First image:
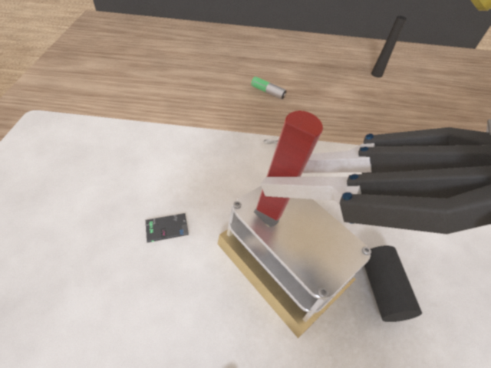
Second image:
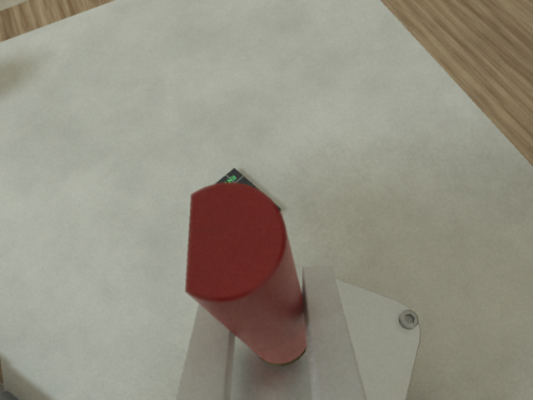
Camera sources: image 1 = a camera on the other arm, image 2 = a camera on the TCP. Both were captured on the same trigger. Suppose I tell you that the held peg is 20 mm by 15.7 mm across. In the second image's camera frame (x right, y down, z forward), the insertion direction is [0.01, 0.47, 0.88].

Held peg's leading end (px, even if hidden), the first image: (269, 210)
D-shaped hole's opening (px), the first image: (266, 215)
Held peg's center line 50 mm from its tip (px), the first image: (286, 168)
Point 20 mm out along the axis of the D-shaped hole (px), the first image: (272, 198)
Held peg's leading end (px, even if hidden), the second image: (278, 331)
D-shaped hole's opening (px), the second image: (279, 334)
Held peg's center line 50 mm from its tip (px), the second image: (256, 294)
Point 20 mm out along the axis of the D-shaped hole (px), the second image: (280, 319)
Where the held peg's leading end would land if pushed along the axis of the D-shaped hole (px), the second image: (278, 336)
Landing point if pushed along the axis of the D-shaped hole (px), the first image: (267, 216)
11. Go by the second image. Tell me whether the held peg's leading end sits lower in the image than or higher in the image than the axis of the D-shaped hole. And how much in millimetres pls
Lower, 1 mm
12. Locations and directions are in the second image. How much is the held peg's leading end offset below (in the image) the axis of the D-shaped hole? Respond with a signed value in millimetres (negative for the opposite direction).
1
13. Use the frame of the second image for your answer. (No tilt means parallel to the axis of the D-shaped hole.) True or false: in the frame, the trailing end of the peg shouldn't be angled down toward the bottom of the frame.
True
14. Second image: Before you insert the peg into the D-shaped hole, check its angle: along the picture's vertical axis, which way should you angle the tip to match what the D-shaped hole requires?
Down
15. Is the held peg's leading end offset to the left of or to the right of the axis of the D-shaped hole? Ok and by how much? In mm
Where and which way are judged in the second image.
0 mm
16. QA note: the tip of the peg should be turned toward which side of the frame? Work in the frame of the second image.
Left
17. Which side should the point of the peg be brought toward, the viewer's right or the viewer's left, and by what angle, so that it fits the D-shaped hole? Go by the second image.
The viewer's left, 6.3°
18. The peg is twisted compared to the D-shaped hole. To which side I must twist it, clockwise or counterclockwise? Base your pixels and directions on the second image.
Clockwise
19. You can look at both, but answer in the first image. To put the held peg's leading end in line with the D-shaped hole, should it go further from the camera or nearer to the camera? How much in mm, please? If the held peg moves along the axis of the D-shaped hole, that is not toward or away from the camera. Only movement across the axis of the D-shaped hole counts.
0 mm
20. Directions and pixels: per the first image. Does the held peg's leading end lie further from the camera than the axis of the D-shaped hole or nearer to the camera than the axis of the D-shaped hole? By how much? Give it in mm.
0 mm
